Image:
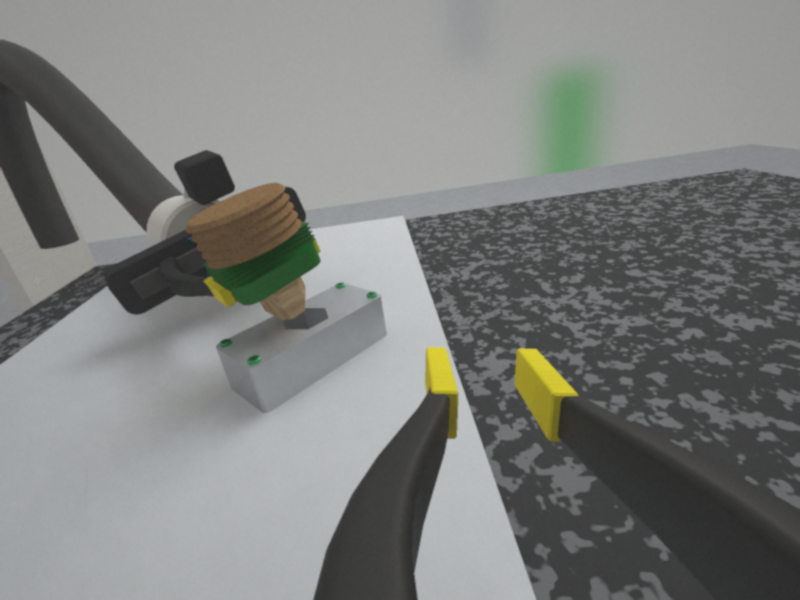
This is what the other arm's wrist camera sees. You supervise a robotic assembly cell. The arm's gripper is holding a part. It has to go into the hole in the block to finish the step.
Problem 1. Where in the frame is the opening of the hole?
[305, 318]
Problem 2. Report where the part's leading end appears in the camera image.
[293, 311]
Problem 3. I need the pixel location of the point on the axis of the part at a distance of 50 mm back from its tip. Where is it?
[255, 242]
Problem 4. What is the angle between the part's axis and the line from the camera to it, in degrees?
64.9°
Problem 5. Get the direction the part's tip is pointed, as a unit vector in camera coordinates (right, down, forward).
[0.31, 0.82, 0.48]
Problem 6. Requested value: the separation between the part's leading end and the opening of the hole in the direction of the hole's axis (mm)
2.0 mm
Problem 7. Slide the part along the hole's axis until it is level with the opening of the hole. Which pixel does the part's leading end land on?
[293, 314]
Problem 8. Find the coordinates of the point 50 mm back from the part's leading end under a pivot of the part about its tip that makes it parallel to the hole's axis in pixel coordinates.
[273, 236]
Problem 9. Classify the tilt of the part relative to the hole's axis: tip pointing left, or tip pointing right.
Right
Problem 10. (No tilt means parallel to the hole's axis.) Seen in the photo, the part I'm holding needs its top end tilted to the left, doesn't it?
No
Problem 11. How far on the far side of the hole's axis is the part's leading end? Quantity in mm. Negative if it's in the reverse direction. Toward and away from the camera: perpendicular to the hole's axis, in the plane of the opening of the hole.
9.4
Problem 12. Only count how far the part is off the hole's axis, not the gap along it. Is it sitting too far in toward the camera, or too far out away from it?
Too far out away from it
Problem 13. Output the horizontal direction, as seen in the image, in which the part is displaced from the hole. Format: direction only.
left
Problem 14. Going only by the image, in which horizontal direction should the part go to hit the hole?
Rightward
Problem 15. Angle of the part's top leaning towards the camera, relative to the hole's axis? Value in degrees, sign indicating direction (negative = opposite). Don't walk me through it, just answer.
1.0
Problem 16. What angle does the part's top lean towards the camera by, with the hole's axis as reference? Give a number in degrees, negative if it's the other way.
1.0
